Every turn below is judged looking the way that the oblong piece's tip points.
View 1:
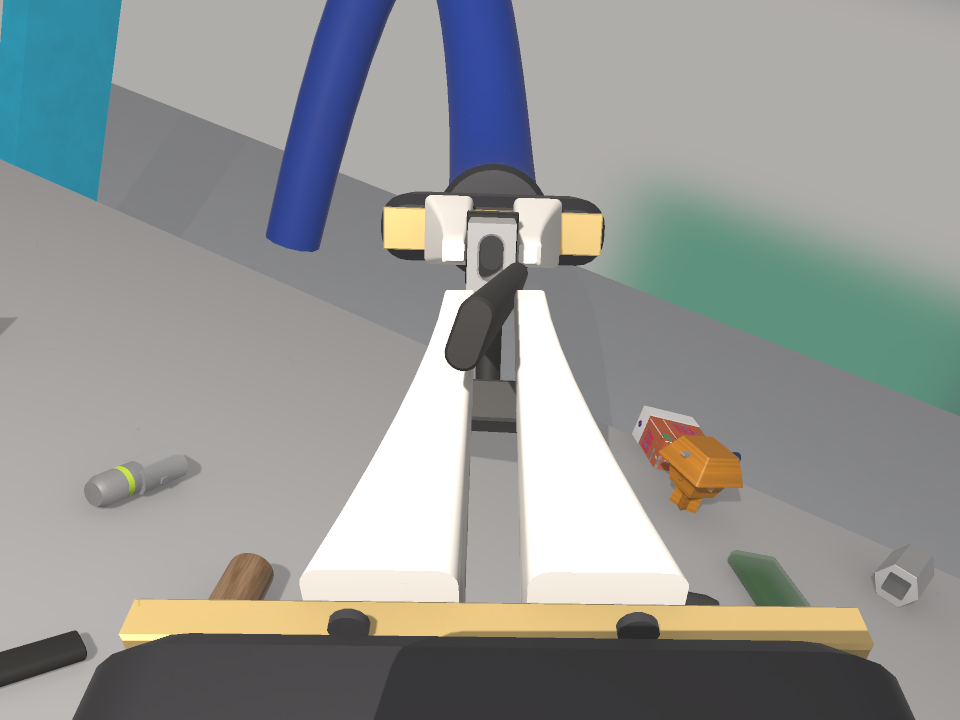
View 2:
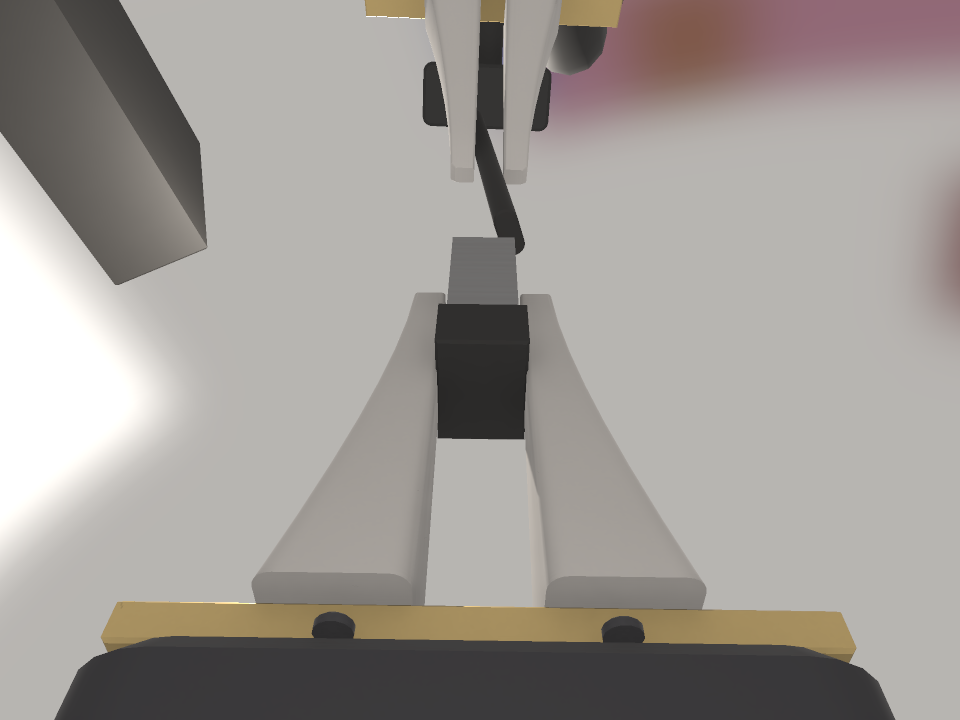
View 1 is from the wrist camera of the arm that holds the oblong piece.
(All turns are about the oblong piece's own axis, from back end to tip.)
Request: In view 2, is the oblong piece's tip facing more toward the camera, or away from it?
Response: toward

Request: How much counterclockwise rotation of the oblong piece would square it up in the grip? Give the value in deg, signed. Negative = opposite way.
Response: 20

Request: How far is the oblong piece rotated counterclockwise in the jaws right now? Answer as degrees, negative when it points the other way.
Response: -20

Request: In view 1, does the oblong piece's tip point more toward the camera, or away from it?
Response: away
